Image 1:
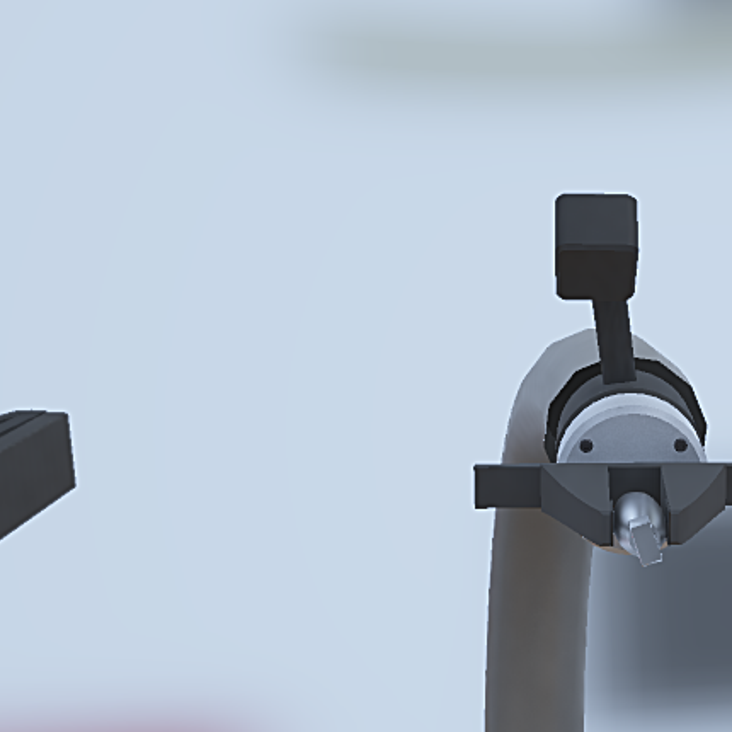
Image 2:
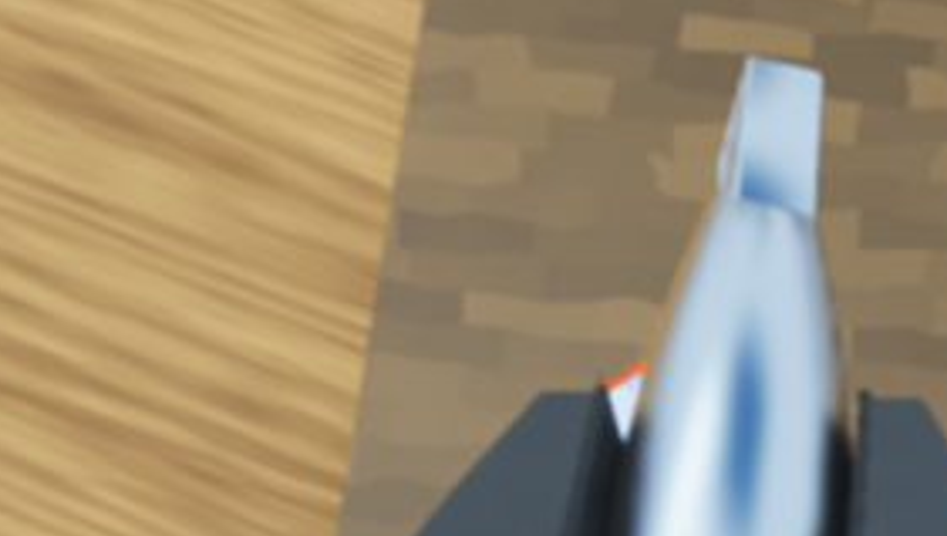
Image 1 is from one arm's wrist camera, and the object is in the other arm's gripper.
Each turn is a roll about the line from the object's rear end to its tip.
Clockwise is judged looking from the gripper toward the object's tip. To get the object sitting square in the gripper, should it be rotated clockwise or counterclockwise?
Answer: Counterclockwise
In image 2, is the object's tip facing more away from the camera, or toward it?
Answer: Away
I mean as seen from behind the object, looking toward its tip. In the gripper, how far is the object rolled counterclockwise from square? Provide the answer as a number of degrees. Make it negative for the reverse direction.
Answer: -17.9
